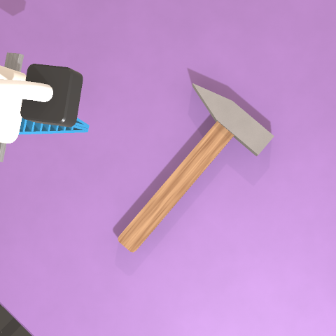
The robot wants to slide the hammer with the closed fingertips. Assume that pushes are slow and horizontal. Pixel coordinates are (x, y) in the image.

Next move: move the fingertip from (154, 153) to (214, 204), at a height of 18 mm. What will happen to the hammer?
It slides, and turns counterclockwise by about 35° (seen from above).
